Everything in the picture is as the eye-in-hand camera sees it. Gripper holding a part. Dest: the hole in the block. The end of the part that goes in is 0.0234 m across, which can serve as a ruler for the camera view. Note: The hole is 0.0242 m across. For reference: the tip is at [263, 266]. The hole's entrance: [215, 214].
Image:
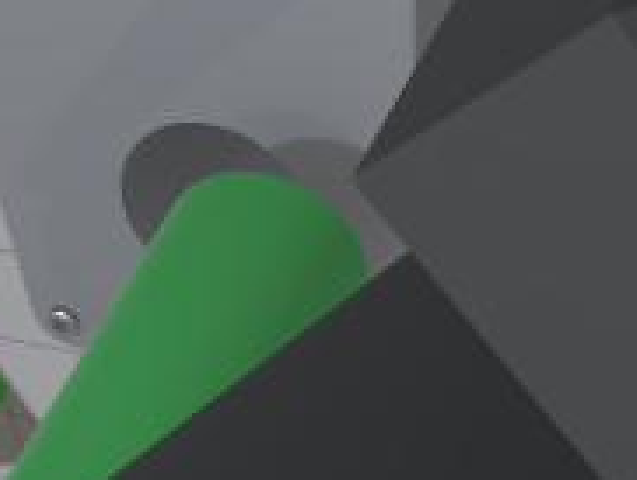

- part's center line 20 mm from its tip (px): [181, 406]
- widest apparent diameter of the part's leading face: 217 px
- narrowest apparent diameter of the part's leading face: 166 px
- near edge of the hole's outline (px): [256, 142]
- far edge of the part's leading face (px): [221, 331]
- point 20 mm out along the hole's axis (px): [134, 348]
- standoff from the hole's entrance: 10.1 mm
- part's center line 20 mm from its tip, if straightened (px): [177, 411]
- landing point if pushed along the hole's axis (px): [305, 196]
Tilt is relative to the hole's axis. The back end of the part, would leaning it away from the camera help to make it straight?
Yes
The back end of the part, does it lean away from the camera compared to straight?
No
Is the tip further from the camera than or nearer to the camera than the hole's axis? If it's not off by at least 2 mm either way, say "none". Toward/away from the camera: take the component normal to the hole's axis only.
nearer
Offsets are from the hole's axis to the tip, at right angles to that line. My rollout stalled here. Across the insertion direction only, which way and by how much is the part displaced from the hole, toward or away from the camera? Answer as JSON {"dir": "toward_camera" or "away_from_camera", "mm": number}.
{"dir": "toward_camera", "mm": 9.4}
